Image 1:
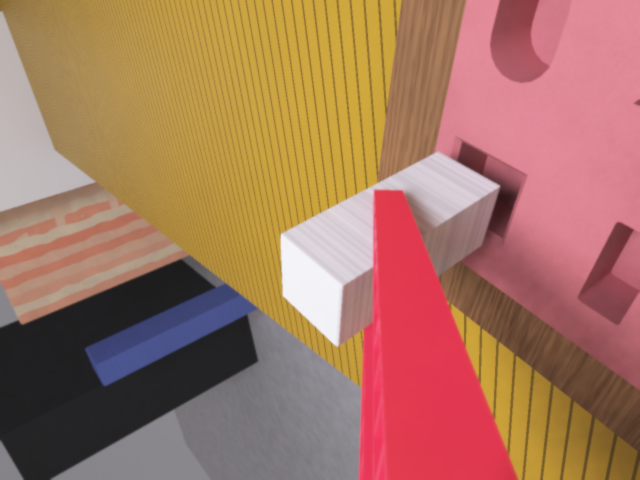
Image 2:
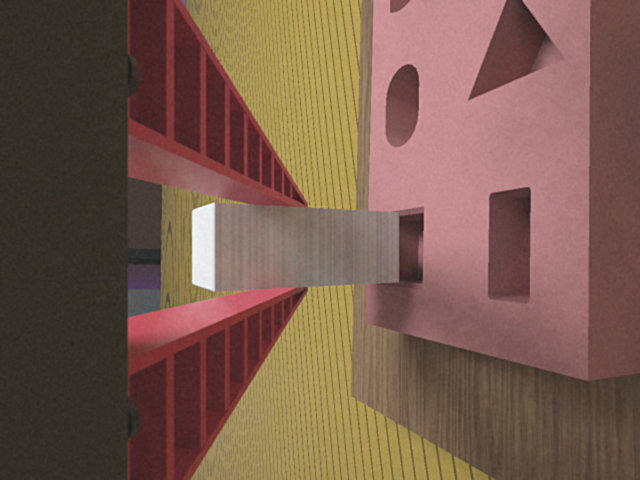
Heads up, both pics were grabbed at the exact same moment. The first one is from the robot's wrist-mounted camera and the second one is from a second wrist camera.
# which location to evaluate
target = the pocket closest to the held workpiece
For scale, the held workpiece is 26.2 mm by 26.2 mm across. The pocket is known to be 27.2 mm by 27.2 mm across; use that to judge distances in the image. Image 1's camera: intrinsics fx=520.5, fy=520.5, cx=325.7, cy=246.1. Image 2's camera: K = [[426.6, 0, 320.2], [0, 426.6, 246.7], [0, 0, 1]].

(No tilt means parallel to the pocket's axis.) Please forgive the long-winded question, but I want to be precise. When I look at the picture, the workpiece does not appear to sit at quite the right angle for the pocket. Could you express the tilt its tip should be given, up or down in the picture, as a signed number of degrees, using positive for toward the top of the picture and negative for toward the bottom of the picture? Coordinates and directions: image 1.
-3.8°
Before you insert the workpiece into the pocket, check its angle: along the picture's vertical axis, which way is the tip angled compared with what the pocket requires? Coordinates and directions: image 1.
Up
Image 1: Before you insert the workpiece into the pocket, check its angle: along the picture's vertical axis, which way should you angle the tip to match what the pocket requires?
Down
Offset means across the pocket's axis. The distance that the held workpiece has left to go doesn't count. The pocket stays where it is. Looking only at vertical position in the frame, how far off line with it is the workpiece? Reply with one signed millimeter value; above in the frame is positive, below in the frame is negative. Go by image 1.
+0.8 mm
